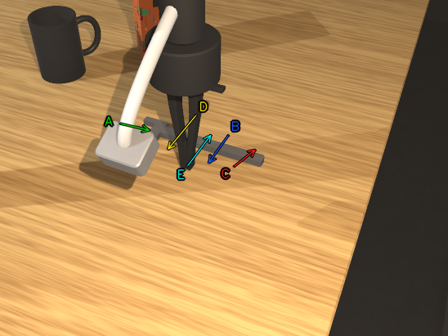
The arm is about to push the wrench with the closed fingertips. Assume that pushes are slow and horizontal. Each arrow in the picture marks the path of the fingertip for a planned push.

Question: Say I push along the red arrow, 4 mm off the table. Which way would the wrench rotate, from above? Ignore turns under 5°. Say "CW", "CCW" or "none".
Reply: CCW
